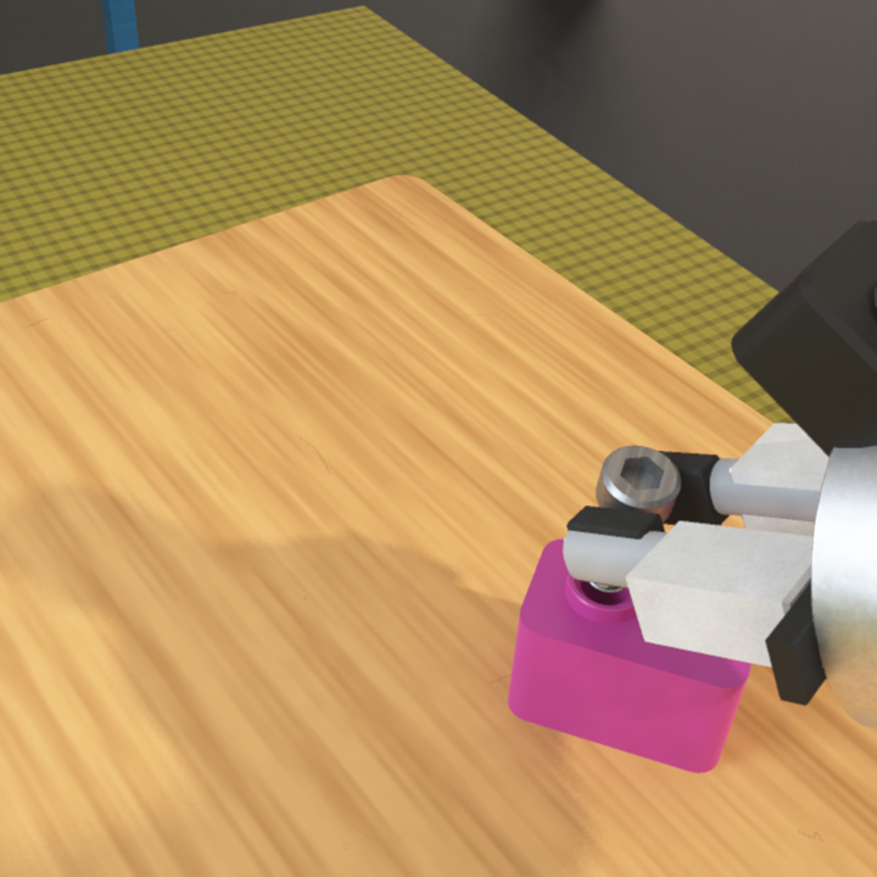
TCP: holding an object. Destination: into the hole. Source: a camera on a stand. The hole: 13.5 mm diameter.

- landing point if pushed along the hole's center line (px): [606, 580]
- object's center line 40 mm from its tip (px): [639, 480]
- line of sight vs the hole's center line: 43 degrees
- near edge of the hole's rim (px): [603, 599]
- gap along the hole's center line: 2 mm
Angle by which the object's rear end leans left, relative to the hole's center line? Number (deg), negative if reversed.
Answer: -4
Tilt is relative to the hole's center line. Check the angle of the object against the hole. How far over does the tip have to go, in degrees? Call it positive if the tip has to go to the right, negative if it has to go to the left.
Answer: +4°
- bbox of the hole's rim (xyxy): [581, 561, 632, 600]
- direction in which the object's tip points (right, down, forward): [-0.08, 0.63, 0.77]
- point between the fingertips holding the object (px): [615, 513]
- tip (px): [607, 574]
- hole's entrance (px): [607, 580]
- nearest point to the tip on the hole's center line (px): [608, 574]
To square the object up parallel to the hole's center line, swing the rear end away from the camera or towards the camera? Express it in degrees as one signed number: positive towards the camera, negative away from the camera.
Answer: -9
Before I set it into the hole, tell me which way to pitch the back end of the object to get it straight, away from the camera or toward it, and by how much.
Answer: Away from the camera by 9°
